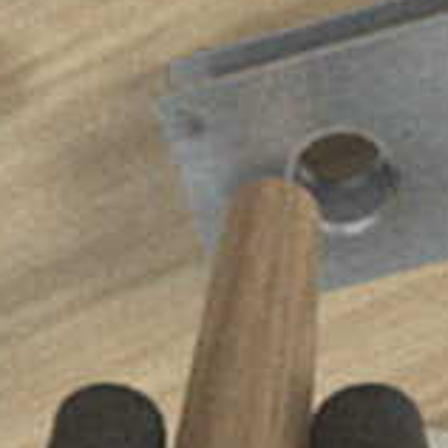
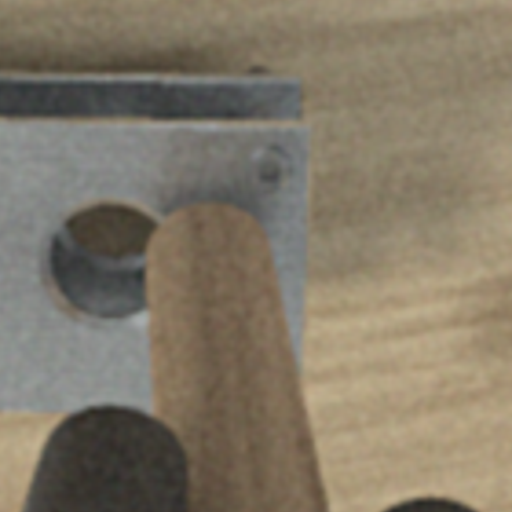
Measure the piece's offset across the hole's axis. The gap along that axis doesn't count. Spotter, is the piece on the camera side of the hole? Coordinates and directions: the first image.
No

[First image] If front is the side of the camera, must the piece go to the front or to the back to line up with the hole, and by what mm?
To the front, 5.5 mm.

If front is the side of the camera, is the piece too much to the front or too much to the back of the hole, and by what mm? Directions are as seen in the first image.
Too much to the back, 5.5 mm.

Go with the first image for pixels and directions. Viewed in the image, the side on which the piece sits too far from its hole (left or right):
Left

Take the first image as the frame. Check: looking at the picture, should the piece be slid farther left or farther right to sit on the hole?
Farther right

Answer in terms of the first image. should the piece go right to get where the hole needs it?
yes

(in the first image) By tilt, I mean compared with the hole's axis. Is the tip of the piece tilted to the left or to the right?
The tip is tilted to the right.

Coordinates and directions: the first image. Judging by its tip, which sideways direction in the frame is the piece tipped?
Right

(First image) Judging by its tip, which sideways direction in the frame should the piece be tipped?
Left
